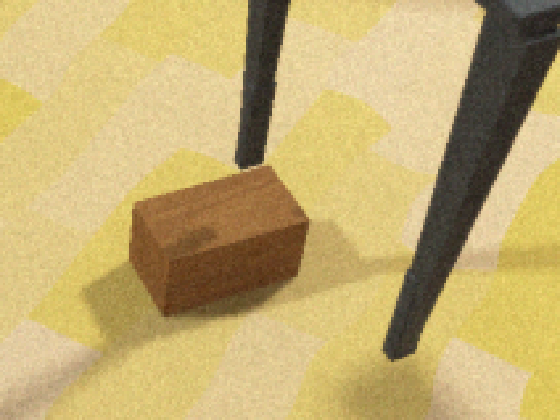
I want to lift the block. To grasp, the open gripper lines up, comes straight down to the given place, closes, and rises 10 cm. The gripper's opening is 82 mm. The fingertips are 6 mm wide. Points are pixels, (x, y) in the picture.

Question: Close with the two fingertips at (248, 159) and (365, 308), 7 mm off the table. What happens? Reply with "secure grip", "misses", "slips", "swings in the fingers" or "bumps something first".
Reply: misses
